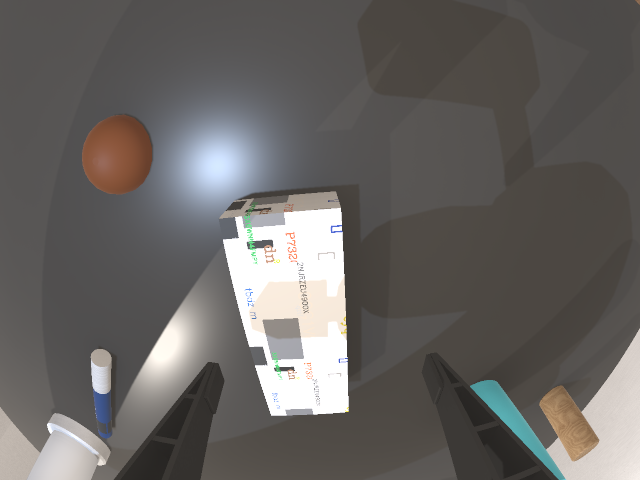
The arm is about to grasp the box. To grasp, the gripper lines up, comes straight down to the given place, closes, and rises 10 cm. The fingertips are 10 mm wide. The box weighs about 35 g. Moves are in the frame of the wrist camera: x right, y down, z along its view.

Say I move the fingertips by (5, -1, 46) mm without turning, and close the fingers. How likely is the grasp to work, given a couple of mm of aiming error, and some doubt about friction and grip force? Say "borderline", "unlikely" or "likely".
unlikely

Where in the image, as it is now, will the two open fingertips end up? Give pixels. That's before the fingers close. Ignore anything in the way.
(259, 333) and (404, 326)

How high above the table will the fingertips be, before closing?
12 mm

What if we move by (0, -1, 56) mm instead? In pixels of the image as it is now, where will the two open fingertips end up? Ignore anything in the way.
(253, 327) and (390, 321)

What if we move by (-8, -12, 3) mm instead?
(201, 338) and (401, 333)

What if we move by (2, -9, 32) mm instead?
(246, 327) and (407, 320)
